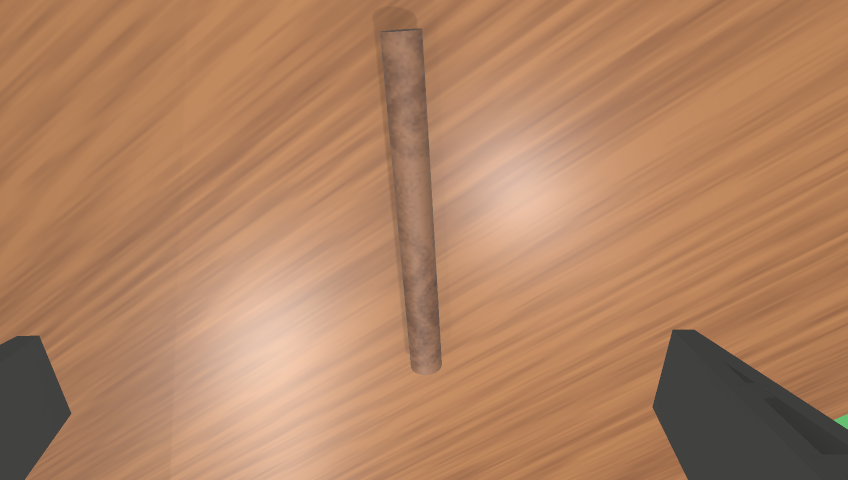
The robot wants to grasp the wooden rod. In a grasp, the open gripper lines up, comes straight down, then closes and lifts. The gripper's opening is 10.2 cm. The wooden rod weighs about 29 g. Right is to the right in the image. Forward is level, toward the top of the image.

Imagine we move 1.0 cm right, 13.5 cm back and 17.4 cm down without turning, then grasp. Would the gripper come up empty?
No.
